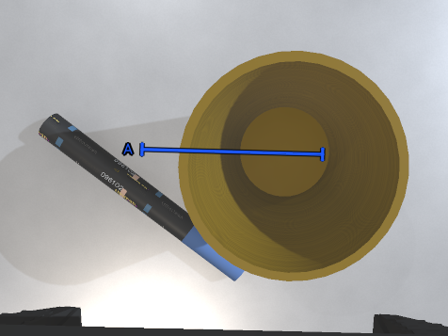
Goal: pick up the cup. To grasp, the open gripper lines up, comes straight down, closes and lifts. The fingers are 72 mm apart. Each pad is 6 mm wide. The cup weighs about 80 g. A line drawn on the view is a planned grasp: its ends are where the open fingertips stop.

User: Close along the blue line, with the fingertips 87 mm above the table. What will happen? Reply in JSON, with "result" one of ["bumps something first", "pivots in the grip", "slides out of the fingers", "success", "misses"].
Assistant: {"result": "success"}
